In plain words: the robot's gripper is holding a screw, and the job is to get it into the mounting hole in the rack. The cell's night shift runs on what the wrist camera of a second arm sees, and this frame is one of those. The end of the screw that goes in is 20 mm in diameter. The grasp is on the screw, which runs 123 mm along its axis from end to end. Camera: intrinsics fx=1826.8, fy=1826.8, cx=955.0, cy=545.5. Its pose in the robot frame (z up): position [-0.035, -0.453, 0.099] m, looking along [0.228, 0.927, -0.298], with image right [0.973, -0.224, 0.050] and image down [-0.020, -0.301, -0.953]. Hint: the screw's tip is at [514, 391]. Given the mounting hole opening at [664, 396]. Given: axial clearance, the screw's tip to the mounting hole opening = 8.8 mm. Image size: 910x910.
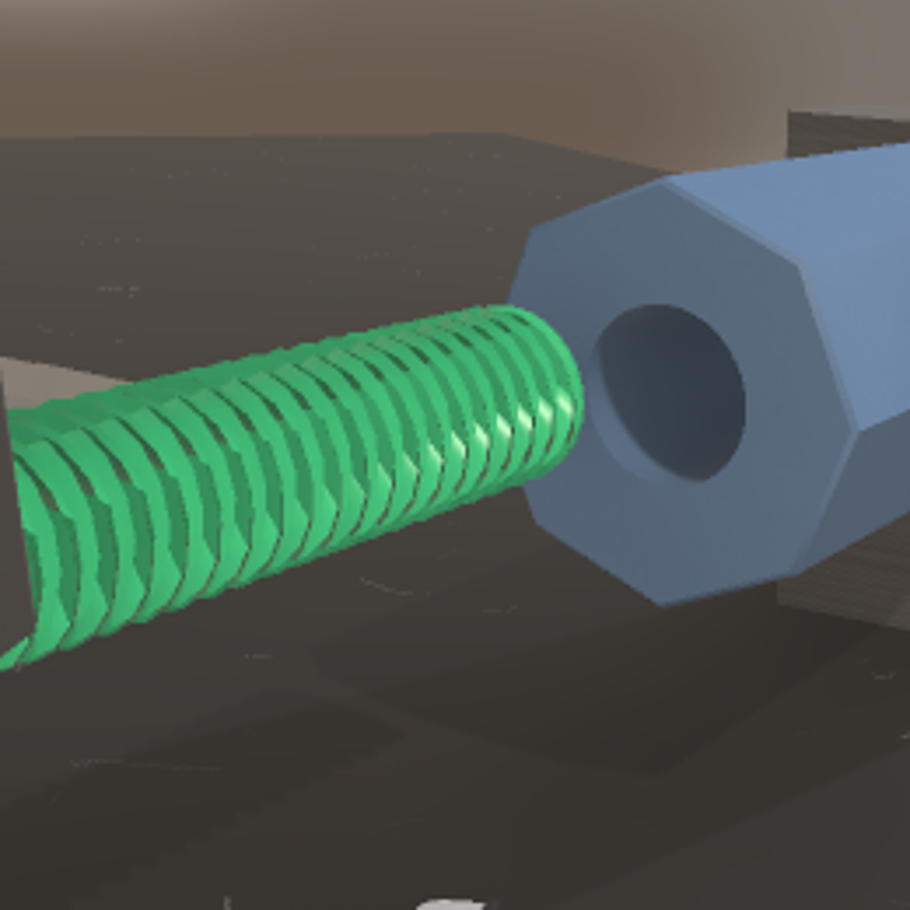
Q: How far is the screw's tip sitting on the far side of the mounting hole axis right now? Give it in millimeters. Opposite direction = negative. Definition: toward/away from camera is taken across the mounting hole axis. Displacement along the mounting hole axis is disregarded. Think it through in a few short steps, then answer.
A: Tip at [514, 391], mounting hole at [664, 396]
Gap along the axis ≈ 8.8 mm
Pushed straight in, it lands at [561, 377]
Its miss has a component of 91.9 px to the far side
Scale that way ≈ 7.21 px/mm
Offset = 91.9 / 7.21 = 12.7 mm
Answer: 12.7
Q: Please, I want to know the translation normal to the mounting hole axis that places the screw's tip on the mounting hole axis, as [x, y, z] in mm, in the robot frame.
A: [11.2, -8.3, -0.4]
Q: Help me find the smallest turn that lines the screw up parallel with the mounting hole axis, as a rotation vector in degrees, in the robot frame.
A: [0, 0, 0]
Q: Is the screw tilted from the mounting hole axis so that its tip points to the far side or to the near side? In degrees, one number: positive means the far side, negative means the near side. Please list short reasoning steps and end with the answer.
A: If it were straight, the screw would be seen about 39° from end-on
It's seen about 39° from end-on
Its rear end leans 39 - 39 = 0°
Answer: 0
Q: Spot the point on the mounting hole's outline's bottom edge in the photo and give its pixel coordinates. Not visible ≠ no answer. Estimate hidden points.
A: [694, 485]
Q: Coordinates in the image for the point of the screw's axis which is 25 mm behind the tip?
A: [358, 436]
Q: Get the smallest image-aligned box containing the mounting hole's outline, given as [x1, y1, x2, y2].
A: [587, 303, 745, 487]
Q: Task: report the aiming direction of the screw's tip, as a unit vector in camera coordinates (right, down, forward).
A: [0.40, -0.25, 0.88]
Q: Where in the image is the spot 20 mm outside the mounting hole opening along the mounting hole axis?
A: [559, 432]
